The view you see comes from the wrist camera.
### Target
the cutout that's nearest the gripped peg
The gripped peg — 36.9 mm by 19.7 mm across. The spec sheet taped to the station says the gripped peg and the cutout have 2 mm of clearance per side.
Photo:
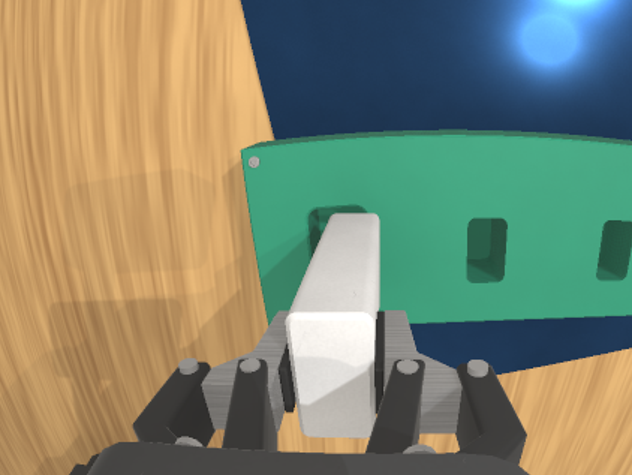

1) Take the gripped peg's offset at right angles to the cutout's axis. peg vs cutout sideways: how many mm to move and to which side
6.2 mm, left

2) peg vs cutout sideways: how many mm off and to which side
6.2 mm, right

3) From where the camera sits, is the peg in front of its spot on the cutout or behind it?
in front

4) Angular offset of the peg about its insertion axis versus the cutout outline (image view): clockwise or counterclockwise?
clockwise

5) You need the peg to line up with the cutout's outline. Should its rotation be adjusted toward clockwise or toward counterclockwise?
It should be adjusted toward counterclockwise.

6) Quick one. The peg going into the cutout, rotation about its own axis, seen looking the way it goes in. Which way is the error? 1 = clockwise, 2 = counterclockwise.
1
